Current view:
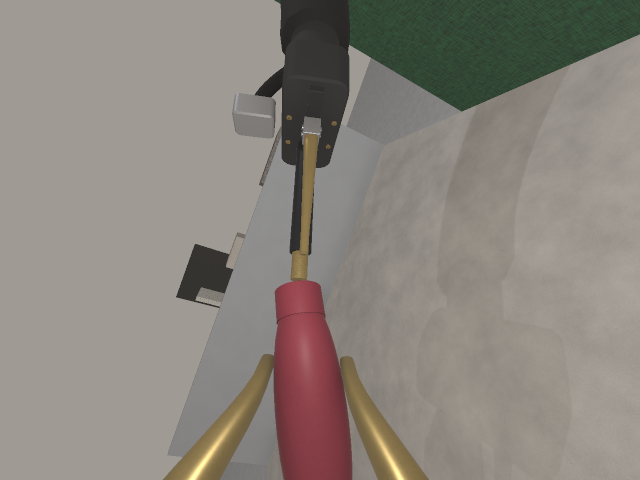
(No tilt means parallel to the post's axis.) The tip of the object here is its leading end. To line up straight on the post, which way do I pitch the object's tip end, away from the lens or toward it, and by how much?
Toward the lens, 11°
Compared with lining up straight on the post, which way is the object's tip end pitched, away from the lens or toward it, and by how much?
Away from the lens, 11°
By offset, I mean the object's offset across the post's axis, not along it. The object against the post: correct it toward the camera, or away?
away
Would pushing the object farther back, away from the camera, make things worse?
No
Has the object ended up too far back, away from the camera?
No
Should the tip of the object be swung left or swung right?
It should be swung right.
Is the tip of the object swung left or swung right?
It's swung left.
